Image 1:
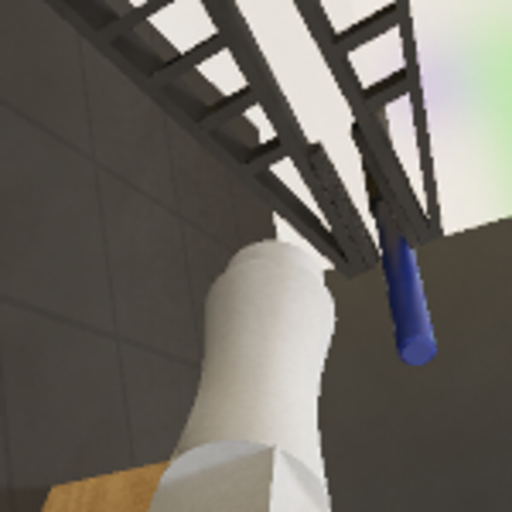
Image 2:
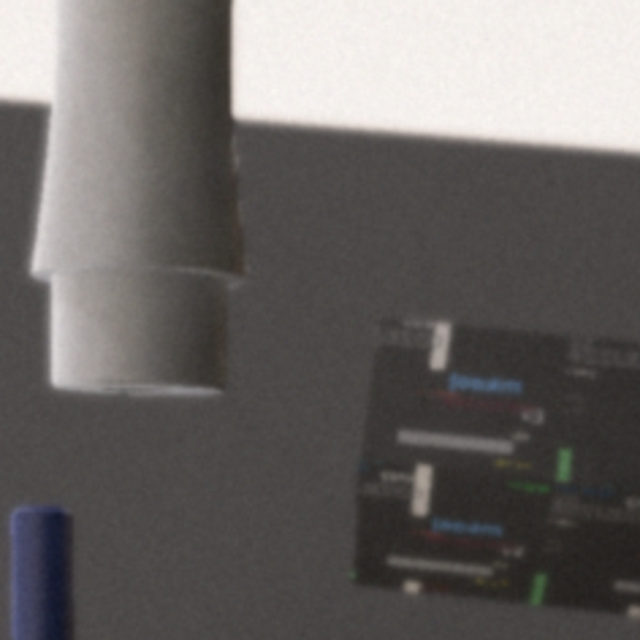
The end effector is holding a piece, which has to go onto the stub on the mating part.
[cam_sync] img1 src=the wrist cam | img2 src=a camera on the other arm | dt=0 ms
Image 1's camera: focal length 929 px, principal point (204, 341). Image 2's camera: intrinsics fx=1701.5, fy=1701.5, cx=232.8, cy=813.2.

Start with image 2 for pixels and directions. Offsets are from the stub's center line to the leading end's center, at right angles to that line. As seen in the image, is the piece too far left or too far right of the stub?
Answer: Too far right
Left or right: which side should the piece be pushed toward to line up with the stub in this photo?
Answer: left
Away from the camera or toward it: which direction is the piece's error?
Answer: Toward the camera.
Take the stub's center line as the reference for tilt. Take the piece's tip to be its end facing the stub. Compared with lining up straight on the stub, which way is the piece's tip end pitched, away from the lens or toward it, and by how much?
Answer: Away from the lens, 5°
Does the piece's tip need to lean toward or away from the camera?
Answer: It needs to lean toward the camera.
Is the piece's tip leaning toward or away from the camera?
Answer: It's leaning away from the camera.
